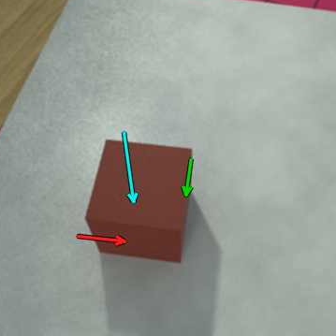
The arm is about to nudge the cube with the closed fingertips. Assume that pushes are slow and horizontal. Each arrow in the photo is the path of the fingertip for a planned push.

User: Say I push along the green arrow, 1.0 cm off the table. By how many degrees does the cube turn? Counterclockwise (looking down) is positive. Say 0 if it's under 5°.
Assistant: -16
